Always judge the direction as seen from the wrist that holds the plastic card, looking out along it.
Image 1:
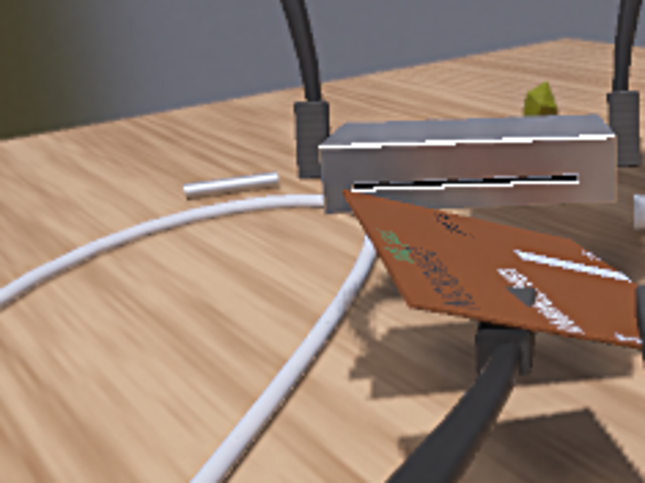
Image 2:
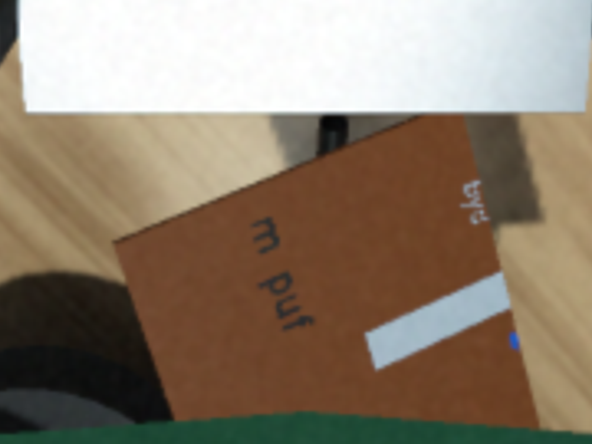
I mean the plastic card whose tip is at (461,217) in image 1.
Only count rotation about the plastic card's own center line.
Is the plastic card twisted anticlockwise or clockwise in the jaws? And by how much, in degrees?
clockwise, 18 degrees
